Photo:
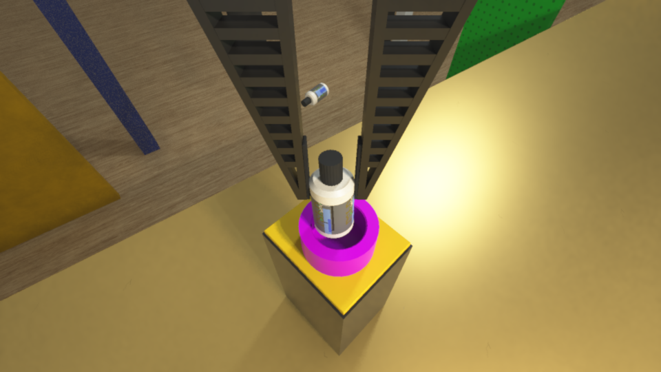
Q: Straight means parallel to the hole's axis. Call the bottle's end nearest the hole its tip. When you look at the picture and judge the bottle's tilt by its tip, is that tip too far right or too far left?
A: The tip is too far right.

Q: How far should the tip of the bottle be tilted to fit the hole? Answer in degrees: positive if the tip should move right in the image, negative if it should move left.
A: -2°

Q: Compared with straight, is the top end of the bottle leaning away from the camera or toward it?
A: Away

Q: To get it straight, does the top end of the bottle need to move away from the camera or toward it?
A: Toward

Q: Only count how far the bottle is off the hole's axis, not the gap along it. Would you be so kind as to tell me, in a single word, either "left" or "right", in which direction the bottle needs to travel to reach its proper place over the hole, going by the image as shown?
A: right

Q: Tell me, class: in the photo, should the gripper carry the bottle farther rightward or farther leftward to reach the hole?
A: It should carry it farther rightward.

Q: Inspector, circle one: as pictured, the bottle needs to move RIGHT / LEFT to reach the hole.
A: Right
